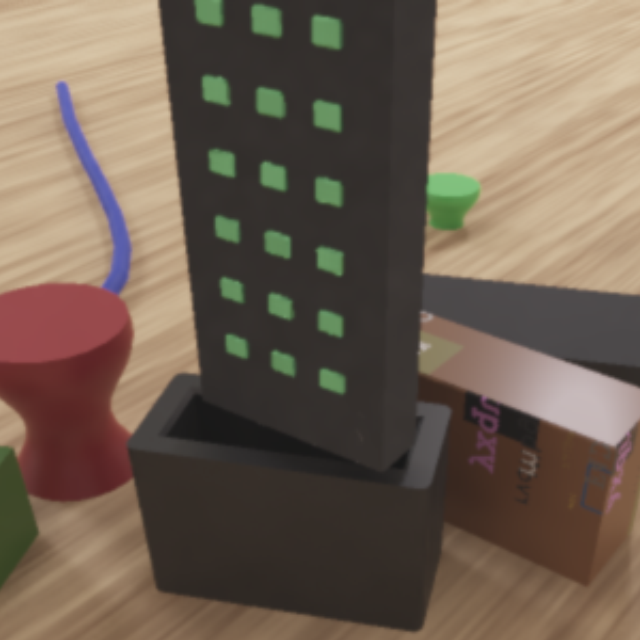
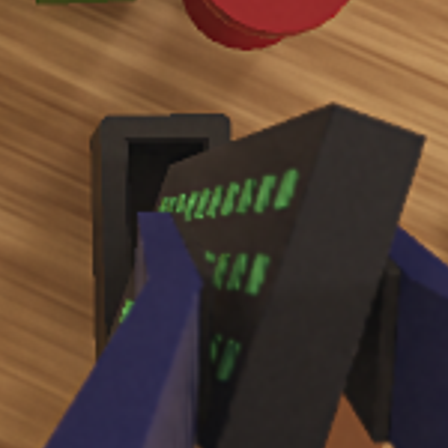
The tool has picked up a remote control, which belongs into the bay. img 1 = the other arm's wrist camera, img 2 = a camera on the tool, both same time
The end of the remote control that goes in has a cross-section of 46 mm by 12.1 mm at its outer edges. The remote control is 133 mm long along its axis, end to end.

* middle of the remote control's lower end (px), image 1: x=306, y=422
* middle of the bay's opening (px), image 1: x=293, y=426
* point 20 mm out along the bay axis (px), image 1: x=288, y=344
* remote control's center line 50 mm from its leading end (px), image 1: x=297, y=184
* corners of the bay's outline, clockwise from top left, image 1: x=193, y=389, x=418, y=418, x=403, y=466, x=163, y=433
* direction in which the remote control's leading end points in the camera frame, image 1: [-0.04, 0.78, 0.62]
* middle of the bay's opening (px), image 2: x=169, y=253
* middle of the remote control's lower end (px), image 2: x=160, y=269
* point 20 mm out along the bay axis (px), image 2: x=181, y=253
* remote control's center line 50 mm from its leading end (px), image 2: x=200, y=276
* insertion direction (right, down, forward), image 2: [0.05, 0.14, 0.99]
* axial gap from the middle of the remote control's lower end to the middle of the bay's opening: 3.1 mm
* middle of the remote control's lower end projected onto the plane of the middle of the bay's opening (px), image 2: x=159, y=269
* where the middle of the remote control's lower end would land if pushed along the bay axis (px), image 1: x=306, y=434
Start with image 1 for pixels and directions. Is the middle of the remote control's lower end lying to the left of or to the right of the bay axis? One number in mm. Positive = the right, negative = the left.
2.7
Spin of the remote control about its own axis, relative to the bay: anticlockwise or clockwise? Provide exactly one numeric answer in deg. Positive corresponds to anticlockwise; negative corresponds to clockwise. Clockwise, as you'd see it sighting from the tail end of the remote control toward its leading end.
-21.2
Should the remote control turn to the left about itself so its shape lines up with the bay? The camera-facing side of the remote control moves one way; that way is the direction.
no
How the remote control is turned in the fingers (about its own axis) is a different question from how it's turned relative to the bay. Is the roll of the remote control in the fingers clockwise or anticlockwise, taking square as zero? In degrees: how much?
clockwise, 21.2 degrees
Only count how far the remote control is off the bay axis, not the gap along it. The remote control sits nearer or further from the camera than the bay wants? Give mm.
Nearer, 3.5 mm.
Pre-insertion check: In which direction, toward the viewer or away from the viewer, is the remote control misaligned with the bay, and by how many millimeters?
Toward the viewer, 3.5 mm
